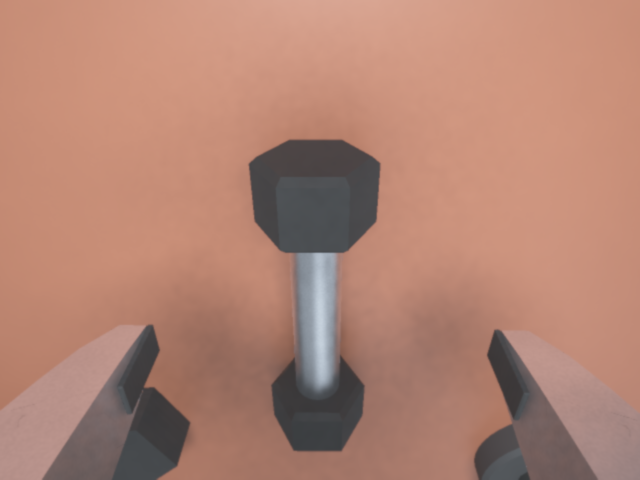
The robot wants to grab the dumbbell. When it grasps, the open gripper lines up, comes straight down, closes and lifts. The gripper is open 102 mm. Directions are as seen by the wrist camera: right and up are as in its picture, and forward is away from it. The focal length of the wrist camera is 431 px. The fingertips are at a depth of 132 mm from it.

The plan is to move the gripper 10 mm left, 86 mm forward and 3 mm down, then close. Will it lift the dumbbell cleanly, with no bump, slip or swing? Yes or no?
Yes
